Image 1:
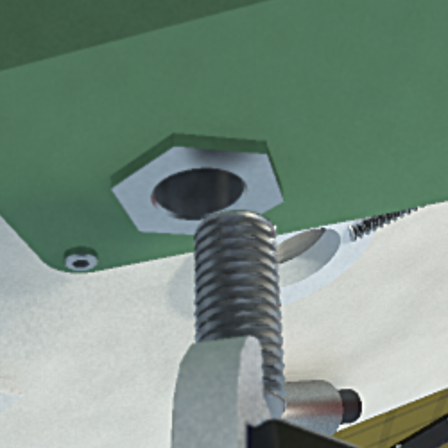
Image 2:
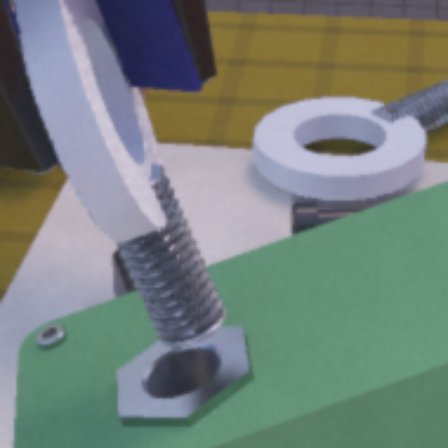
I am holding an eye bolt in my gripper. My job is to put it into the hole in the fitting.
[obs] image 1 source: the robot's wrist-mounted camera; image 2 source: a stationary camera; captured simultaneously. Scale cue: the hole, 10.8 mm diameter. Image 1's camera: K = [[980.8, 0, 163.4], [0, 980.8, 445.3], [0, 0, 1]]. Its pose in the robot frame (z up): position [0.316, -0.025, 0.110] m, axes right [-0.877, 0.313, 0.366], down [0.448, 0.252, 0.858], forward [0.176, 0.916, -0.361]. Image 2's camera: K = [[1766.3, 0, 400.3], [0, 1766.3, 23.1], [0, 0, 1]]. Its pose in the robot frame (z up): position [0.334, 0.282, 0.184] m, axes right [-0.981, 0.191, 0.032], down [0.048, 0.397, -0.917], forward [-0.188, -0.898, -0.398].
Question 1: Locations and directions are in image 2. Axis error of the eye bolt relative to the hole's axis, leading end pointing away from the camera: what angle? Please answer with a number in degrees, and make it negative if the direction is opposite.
-7
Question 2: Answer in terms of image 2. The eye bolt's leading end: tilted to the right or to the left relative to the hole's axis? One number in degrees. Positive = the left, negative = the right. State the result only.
0
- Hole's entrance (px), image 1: (199, 195)
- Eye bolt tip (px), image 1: (235, 233)
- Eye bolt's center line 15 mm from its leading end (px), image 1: (238, 345)
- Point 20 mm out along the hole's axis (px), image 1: (211, 349)
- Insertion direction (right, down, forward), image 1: [-0.06, -0.95, 0.29]
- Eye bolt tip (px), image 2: (194, 328)
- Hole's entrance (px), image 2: (181, 370)
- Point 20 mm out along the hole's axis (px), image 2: (130, 254)
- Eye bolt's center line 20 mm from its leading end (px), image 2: (138, 202)
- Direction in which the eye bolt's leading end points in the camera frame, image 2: [0.33, 0.89, 0.31]
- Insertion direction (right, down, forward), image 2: [0.29, 0.86, 0.43]
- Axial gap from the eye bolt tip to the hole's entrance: 5.9 mm
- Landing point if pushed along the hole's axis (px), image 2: (208, 361)
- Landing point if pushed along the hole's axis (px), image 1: (231, 189)
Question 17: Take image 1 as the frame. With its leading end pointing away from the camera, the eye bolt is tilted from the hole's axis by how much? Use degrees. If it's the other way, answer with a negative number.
7
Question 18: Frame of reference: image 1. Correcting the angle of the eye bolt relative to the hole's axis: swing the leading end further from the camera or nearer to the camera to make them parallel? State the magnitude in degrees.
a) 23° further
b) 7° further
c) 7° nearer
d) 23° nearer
c
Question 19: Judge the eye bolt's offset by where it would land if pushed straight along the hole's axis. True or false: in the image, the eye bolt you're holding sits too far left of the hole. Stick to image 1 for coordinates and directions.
False
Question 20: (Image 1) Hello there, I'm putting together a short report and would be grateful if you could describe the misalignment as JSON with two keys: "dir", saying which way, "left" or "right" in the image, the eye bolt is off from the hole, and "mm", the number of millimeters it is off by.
{"dir": "right", "mm": 3.8}
